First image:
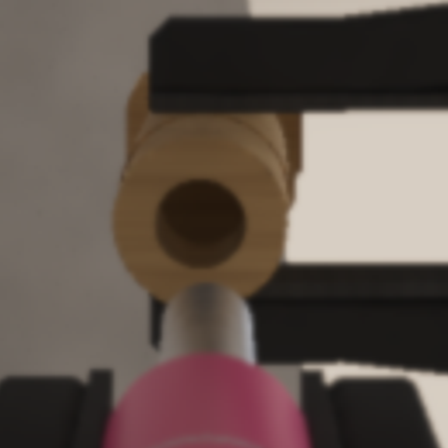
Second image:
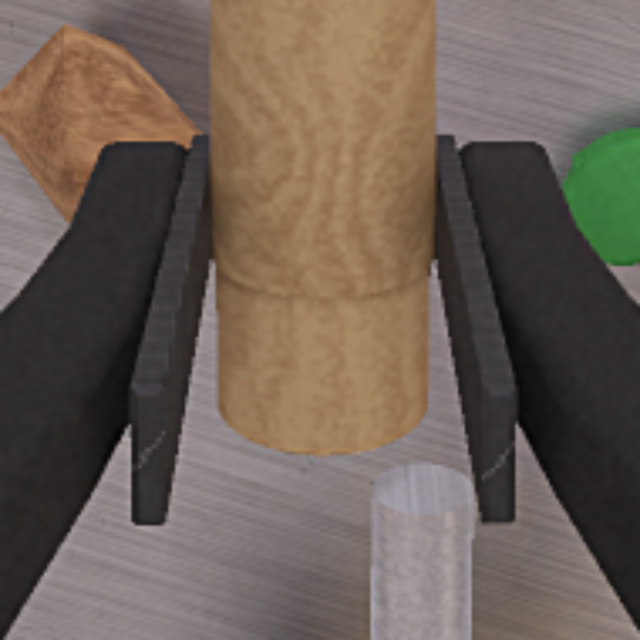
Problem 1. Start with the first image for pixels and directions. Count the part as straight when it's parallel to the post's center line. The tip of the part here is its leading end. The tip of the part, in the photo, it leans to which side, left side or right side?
left

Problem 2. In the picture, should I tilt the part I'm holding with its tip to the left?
No

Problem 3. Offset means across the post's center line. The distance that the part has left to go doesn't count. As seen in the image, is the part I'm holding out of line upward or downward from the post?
upward

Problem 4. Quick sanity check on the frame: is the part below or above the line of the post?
Above
